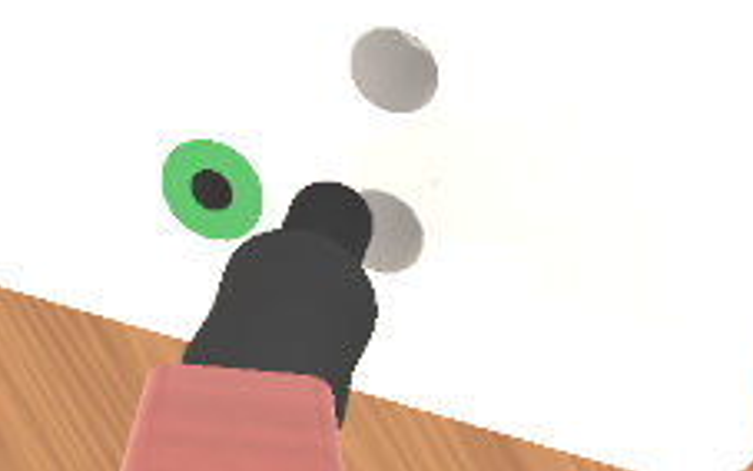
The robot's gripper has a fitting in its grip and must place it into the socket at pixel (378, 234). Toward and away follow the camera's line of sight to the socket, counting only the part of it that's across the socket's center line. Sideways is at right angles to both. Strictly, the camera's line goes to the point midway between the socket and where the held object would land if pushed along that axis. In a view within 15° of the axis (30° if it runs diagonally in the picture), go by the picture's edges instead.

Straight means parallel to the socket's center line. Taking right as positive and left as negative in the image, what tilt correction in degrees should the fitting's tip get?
6°
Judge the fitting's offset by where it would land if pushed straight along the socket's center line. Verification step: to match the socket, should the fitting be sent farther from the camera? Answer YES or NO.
YES
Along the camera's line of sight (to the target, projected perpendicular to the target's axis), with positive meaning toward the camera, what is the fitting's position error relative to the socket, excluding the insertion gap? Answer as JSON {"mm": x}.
{"mm": 3.6}
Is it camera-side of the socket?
Yes.
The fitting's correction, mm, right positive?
3.7 mm
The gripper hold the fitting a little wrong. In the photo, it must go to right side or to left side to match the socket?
Right side
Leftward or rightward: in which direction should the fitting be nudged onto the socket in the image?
Rightward
